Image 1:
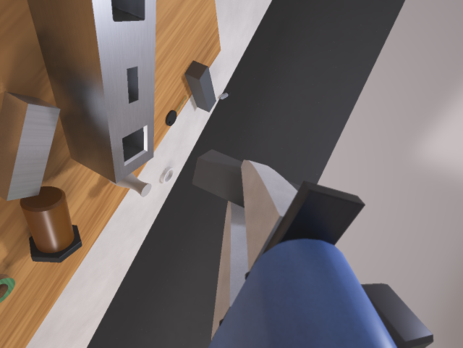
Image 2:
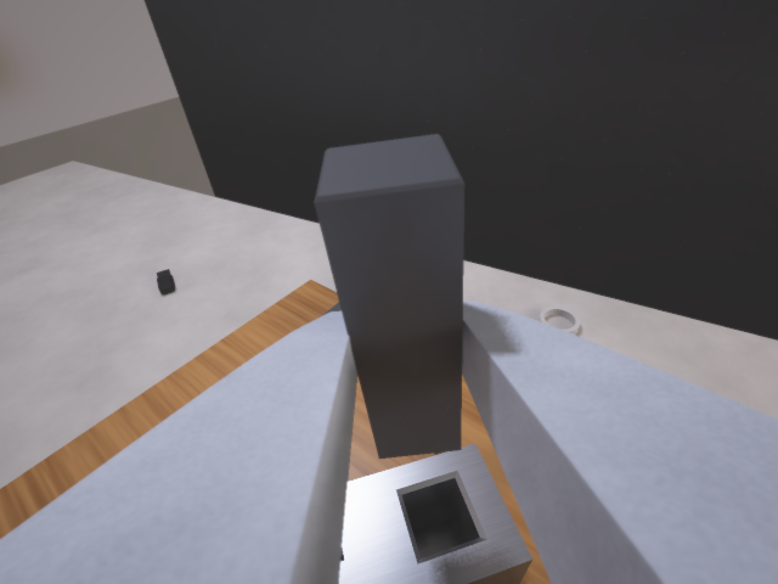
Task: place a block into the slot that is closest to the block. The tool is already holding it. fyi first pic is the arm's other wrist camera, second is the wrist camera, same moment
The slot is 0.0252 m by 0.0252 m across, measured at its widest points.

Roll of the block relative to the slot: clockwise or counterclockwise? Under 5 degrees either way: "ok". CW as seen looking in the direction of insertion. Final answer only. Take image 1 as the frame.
clockwise
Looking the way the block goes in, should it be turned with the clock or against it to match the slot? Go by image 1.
Against it
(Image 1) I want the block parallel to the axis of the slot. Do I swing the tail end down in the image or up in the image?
down
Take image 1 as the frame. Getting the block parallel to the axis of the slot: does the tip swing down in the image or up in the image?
up
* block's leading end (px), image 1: [201, 165]
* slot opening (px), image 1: [135, 145]
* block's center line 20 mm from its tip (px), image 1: [222, 175]
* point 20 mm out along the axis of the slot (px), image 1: [154, 154]
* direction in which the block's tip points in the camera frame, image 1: [-0.90, -0.39, 0.21]
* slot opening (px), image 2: [439, 513]
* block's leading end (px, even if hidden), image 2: [415, 419]
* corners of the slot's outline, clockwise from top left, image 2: [401, 492], [455, 475], [480, 535], [420, 556]
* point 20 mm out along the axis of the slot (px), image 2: [440, 491]
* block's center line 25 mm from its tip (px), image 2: [409, 369]
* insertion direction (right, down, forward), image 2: [0.05, 0.77, 0.63]
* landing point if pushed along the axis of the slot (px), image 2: [417, 503]
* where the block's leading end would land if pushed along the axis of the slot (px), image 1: [140, 135]
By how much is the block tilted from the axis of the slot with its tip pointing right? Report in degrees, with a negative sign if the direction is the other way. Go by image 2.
3
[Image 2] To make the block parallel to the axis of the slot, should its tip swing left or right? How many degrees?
3 degrees left
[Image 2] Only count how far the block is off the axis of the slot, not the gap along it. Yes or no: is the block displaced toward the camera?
No
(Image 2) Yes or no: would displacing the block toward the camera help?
Yes
